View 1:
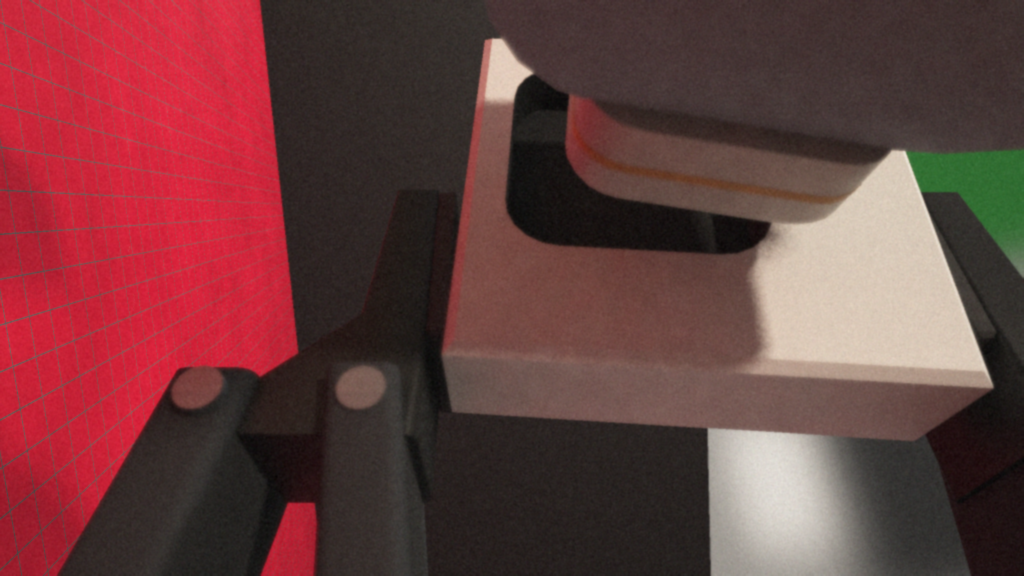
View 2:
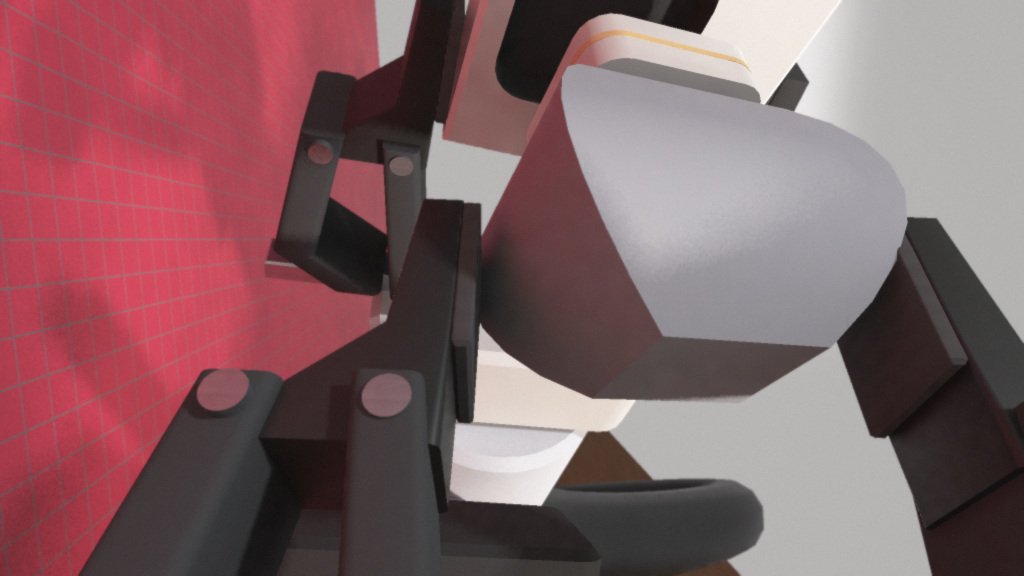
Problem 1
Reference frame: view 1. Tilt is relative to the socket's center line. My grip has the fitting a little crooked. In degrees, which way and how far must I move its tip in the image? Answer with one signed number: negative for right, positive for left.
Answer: -7°
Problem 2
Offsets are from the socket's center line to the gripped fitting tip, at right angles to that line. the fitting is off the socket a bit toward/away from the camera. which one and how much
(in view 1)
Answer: toward, 2.1 mm
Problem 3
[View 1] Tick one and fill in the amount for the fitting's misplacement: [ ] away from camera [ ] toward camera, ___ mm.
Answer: Toward camera, 2.1 mm
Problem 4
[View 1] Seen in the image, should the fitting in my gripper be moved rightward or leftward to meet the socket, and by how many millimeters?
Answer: Leftward, 5.6 mm
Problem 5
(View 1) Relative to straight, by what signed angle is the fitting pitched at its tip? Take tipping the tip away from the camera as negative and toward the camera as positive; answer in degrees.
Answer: -2°
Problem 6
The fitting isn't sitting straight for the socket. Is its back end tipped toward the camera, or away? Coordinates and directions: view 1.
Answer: Toward
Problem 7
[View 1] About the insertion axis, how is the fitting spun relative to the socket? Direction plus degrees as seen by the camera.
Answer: CW 2°
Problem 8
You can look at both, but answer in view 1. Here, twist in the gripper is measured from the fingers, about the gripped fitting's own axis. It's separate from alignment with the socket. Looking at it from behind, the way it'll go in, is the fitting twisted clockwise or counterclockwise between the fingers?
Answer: clockwise
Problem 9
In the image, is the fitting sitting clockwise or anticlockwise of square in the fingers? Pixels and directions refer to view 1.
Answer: clockwise
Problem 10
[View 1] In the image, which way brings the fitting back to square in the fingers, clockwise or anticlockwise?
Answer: anticlockwise
